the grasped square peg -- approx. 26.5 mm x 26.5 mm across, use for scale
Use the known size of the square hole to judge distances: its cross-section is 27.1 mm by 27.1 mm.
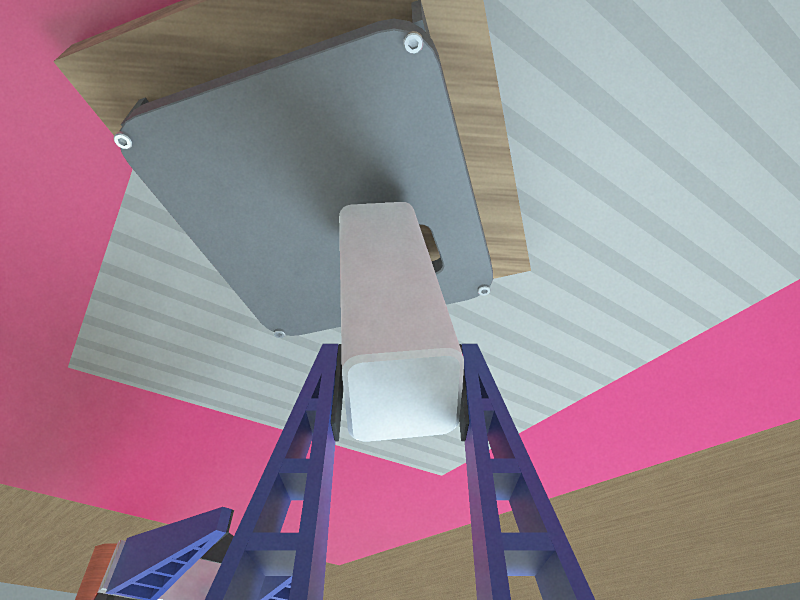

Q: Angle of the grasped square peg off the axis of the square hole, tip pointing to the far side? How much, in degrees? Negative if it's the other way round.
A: 15
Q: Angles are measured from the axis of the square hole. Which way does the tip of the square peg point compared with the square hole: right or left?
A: Left
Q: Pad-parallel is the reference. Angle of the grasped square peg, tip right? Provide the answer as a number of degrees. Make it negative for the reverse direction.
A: -6
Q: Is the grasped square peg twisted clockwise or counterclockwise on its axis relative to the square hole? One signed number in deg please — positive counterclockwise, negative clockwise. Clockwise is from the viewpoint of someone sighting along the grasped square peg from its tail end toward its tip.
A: -18
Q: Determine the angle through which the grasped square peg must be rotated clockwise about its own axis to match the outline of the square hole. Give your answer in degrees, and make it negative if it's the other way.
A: -18
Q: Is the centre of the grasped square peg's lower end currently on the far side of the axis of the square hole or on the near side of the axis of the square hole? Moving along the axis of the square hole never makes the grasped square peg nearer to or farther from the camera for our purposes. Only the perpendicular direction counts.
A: near side
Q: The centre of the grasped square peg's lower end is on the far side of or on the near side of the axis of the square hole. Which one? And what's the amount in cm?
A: near side, 1.8 cm
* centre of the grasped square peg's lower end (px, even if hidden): (377, 236)
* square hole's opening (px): (404, 256)
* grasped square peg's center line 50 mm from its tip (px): (390, 314)
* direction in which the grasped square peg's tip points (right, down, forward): [-0.11, -0.54, 0.83]
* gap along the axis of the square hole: 0.9 cm
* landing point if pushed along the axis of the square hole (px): (378, 220)
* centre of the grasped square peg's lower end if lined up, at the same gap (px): (404, 272)
